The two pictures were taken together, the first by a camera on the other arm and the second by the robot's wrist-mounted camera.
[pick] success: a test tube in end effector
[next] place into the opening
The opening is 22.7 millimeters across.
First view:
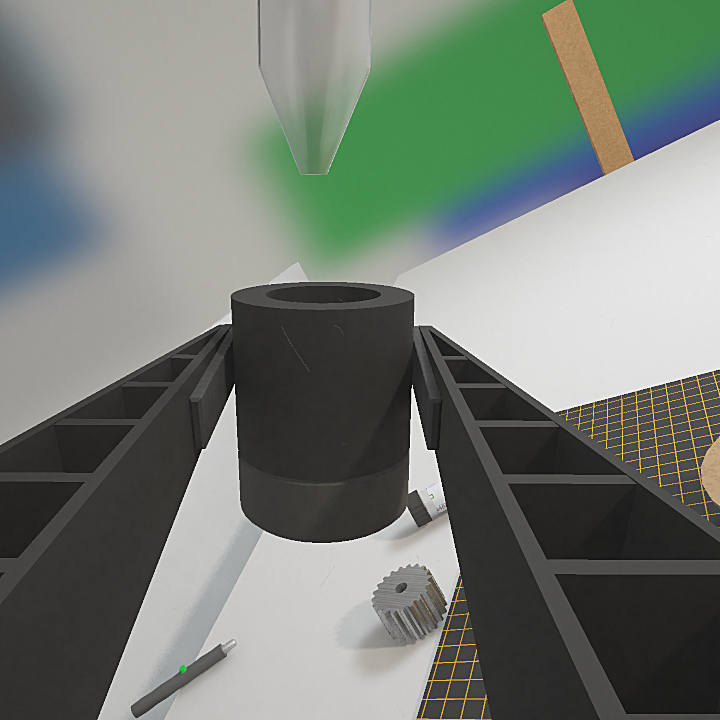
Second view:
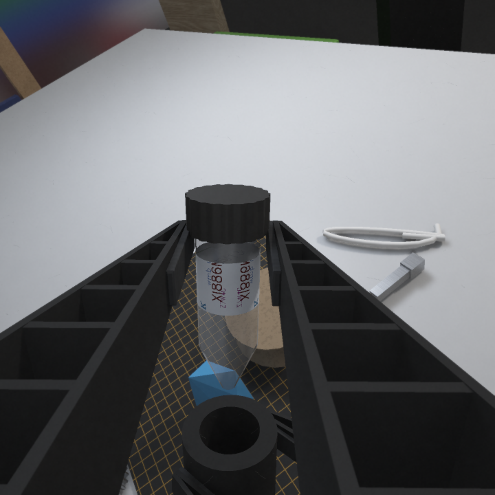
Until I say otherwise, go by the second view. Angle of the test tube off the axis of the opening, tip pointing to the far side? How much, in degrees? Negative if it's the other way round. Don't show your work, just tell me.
-1

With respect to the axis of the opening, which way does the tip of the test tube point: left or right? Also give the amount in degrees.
1° left

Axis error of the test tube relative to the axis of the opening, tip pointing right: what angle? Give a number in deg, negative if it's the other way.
-1

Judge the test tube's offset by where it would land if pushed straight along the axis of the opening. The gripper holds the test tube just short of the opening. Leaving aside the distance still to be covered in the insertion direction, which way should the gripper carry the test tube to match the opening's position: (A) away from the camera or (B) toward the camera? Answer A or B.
A

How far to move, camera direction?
2 mm away from the camera.
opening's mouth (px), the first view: (323, 293)
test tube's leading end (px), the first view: (313, 174)
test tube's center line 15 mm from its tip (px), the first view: (314, 86)
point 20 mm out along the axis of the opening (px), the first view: (322, 187)
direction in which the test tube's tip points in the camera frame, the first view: [-0.03, 0.97, 0.25]
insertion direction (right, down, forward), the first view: [-0.01, 0.97, 0.25]
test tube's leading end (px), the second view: (228, 384)
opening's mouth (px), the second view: (229, 428)
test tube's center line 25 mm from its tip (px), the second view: (228, 323)
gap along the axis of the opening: 22 mm
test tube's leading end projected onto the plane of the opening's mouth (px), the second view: (229, 433)
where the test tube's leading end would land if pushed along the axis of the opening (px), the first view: (314, 294)

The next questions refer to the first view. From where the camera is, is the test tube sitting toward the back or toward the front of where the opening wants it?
front

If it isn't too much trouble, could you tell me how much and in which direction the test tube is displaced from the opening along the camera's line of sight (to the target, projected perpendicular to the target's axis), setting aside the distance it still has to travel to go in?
1 mm toward the camera
